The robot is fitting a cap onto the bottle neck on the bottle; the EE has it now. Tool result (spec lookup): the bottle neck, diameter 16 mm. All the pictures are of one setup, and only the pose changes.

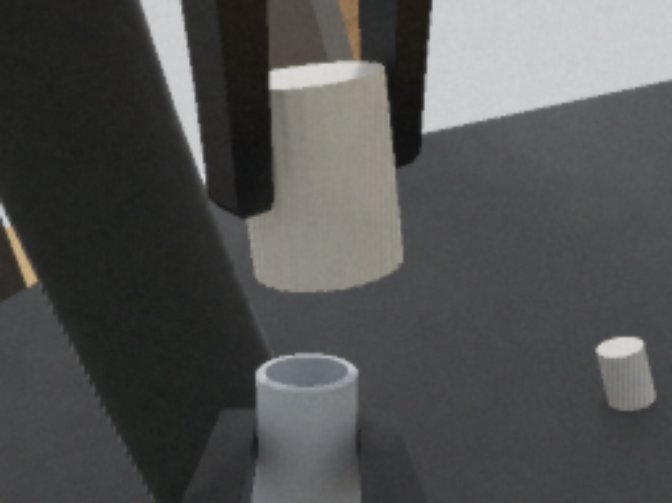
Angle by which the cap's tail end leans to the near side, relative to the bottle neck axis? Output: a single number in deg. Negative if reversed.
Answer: +5
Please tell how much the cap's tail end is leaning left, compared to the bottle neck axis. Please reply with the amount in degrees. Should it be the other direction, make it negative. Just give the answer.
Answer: +6
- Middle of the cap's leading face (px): [328, 264]
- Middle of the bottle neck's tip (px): [306, 370]

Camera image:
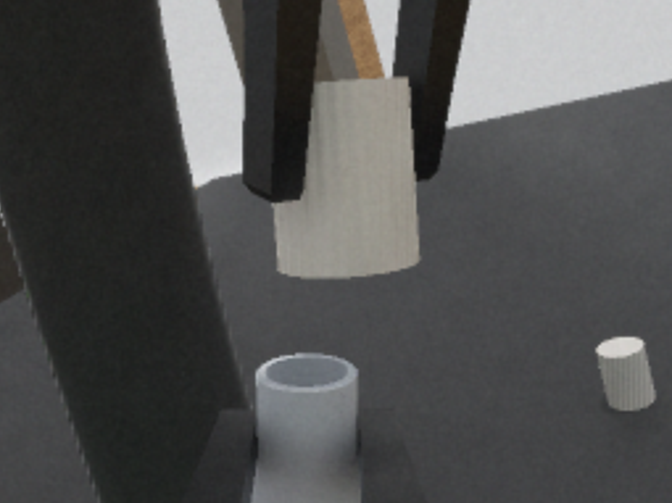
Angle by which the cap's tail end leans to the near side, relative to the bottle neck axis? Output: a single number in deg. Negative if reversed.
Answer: -5
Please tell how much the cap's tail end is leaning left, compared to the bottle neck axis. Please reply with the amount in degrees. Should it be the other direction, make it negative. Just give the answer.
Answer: +4
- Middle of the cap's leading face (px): [348, 264]
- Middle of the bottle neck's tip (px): [306, 370]

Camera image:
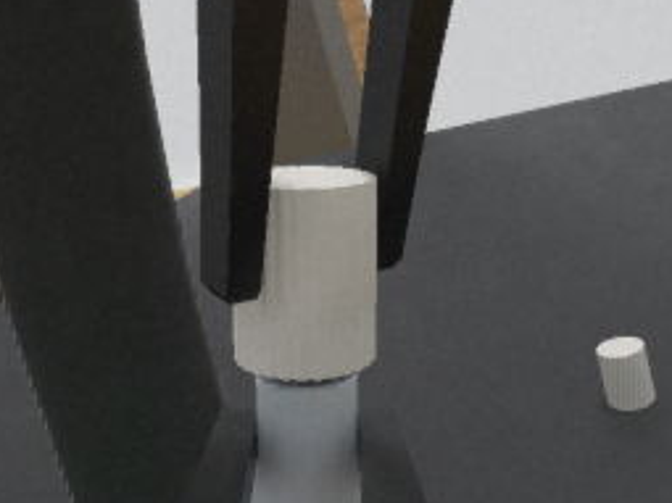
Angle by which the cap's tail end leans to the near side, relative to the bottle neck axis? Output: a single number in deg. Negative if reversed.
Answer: 0
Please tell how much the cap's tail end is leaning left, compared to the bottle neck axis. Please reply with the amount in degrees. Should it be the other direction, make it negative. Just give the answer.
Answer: 0
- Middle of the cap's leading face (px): [305, 354]
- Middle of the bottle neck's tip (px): [306, 370]

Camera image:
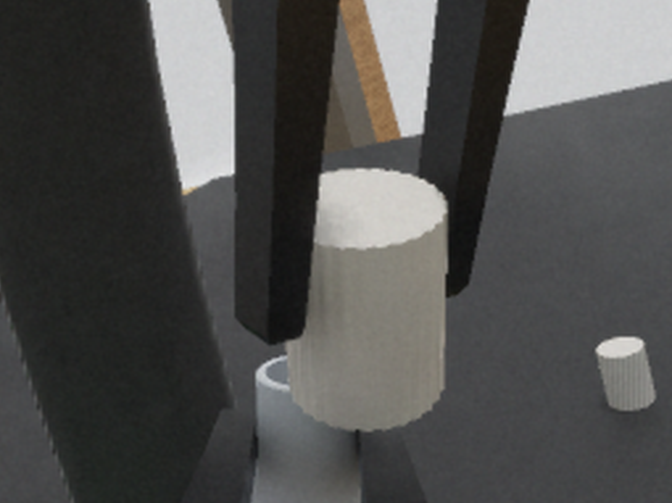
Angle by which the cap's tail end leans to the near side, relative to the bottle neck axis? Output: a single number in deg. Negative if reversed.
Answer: +17
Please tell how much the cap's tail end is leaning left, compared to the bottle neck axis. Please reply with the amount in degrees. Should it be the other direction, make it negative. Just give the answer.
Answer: +2
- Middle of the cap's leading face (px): [366, 379]
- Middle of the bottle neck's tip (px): [306, 370]

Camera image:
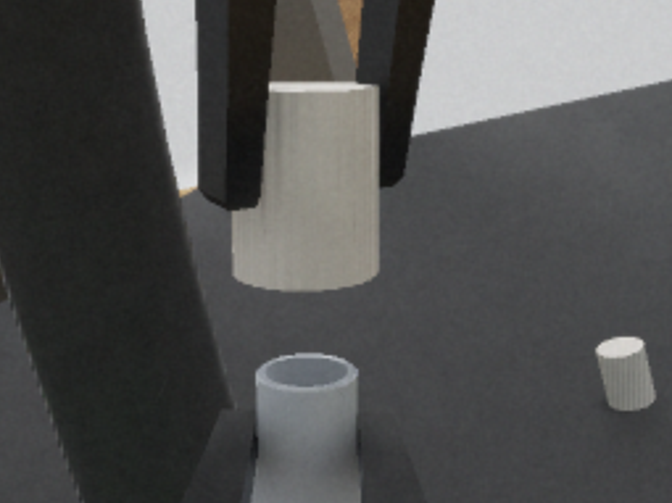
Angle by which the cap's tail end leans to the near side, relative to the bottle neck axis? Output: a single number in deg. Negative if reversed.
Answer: 0
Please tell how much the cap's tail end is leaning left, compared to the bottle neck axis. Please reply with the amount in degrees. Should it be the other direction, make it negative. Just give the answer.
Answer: 0
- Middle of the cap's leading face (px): [305, 271]
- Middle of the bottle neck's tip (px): [306, 370]

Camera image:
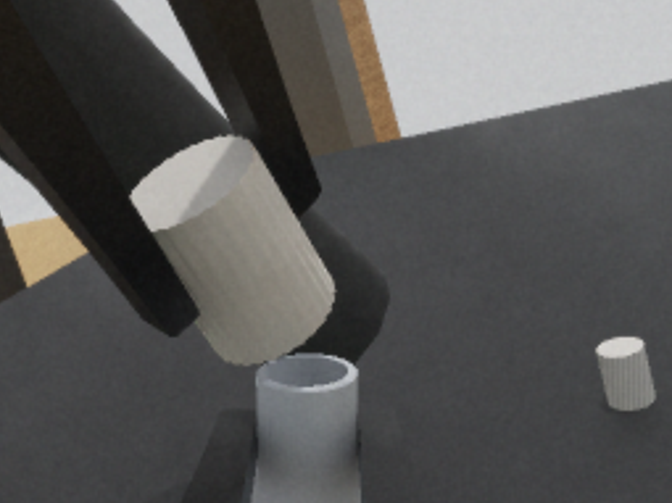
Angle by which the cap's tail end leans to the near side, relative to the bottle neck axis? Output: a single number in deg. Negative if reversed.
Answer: +22
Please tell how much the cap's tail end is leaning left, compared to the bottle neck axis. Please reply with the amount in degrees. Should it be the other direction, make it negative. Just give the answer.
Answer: +25
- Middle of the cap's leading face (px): [273, 313]
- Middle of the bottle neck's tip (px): [306, 370]
